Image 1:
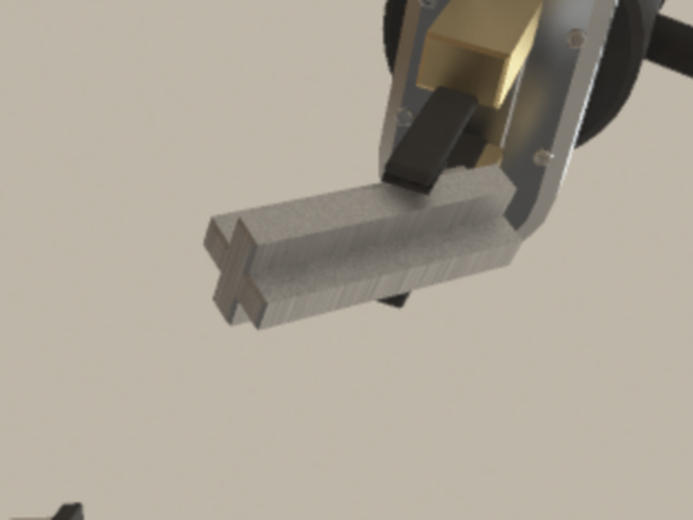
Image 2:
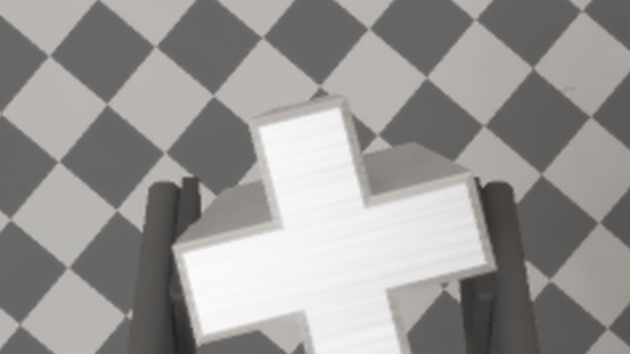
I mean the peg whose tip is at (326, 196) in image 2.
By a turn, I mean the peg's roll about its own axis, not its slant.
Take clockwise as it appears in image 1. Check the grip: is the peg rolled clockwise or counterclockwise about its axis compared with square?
clockwise

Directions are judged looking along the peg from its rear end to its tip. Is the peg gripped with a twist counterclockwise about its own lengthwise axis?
yes

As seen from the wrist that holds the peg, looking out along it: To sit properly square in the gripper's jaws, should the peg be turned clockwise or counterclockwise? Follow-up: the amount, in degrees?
clockwise, 14°
